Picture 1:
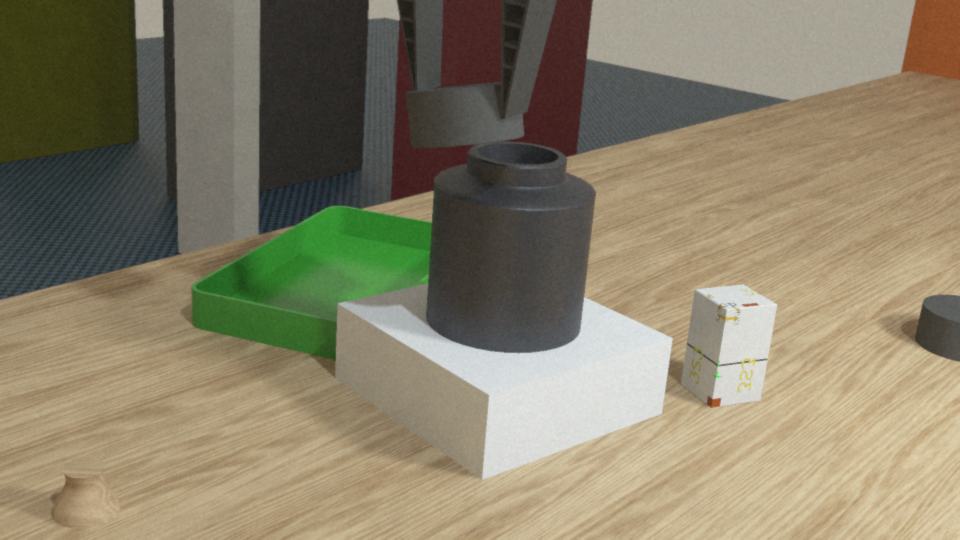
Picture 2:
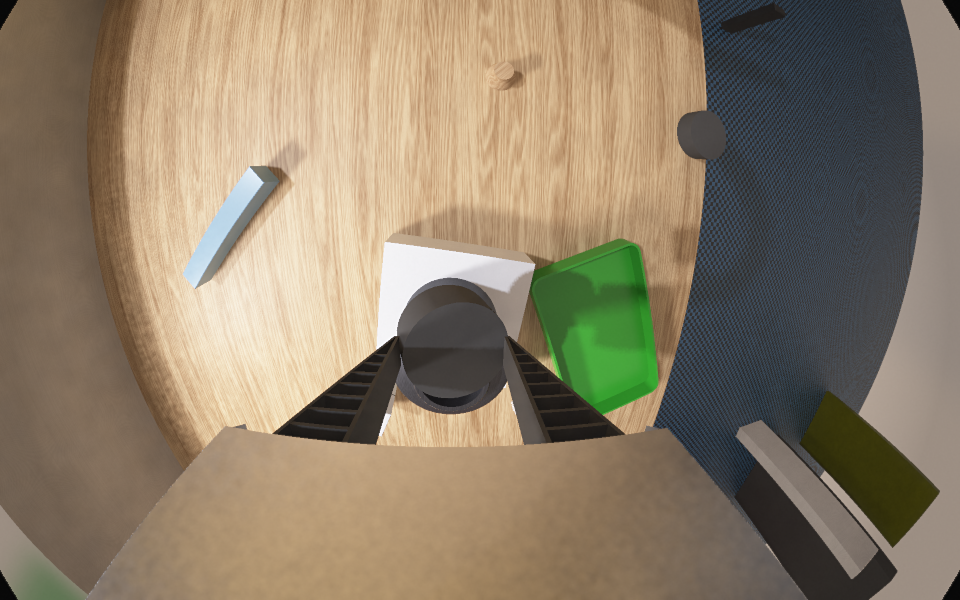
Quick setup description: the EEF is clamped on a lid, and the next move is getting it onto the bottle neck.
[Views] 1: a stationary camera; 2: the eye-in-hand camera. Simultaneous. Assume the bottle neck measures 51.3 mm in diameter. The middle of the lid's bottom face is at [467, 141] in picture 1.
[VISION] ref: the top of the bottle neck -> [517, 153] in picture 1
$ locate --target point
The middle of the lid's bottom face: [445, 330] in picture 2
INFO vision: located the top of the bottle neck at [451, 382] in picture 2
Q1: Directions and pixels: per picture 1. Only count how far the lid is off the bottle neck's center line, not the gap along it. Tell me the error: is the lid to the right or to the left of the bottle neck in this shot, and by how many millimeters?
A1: To the left, 25.4 millimeters
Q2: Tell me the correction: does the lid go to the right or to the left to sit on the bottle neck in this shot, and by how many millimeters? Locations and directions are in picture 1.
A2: To the right, 25.4 millimeters
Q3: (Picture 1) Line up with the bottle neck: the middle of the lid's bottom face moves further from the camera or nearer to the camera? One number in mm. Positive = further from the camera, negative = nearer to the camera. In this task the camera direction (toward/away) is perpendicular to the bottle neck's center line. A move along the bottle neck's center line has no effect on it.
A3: 35.7
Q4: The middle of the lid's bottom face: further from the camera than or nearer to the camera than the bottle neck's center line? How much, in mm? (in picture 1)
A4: 35.7 mm nearer
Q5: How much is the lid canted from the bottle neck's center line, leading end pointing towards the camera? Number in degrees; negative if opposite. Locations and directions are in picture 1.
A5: 9.6
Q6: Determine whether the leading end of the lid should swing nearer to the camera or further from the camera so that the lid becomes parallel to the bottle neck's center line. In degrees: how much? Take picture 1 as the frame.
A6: 9.6° further
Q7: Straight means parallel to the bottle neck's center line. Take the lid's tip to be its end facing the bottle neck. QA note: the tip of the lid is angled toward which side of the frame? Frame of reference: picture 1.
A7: Right
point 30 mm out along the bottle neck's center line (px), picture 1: [522, 96]
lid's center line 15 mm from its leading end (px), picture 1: [464, 109]
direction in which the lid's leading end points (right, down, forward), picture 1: [0.10, 0.98, 0.18]
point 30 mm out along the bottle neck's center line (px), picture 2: [452, 410]
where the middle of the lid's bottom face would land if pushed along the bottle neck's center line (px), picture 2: [445, 321]
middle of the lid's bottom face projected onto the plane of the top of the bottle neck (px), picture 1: [465, 167]
